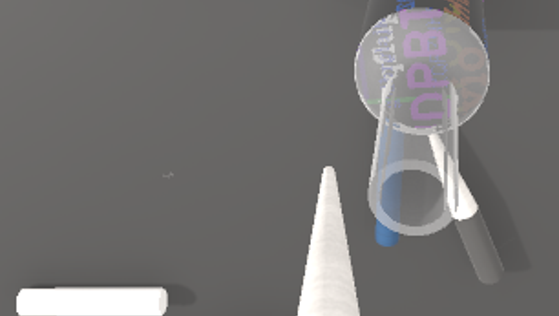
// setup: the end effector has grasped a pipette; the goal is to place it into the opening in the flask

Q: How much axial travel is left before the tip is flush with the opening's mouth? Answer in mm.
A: 16.0 mm
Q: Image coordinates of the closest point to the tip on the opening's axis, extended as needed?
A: (410, 242)
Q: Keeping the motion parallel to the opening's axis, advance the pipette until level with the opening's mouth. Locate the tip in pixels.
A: (338, 131)
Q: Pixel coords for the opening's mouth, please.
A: (413, 198)
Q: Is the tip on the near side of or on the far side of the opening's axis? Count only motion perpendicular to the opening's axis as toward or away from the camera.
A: near side
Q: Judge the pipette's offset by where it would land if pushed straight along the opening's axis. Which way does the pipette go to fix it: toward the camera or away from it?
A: Away from the camera, 14.8 mm.
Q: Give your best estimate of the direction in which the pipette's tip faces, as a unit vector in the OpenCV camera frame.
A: [0.00, -0.42, 0.91]
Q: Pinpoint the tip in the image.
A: (329, 170)
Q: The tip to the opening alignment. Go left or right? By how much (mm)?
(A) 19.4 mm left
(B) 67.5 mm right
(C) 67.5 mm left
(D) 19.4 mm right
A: D
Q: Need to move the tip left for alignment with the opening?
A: no
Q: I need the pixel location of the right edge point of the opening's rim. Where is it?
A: (446, 203)
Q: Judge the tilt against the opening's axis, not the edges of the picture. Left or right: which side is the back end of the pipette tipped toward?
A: Right
